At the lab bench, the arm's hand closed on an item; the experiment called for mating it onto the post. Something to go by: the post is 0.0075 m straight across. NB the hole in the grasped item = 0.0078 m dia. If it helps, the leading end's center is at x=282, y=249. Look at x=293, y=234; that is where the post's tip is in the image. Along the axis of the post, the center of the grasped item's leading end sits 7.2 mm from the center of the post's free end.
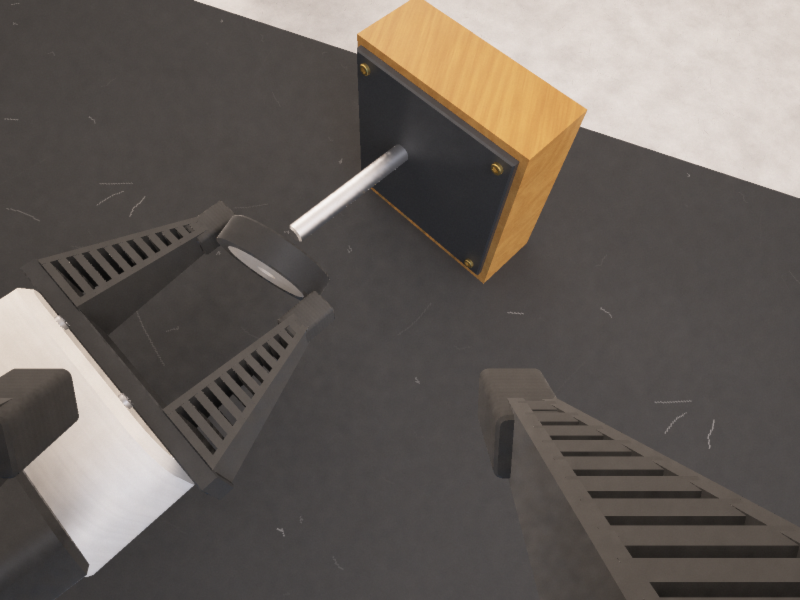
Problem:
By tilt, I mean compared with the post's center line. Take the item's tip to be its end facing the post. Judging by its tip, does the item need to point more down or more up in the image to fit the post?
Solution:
down
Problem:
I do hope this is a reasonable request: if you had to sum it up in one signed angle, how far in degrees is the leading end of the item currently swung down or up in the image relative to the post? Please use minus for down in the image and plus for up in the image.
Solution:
+17°
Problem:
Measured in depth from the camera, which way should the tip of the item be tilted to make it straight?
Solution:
Away from the camera
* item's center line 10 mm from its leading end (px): x=266, y=271
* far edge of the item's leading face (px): x=273, y=254
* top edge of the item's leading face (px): x=233, y=214
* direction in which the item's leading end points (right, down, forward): [0.52, -0.83, 0.22]
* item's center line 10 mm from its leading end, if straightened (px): x=260, y=265
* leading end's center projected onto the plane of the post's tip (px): x=297, y=237
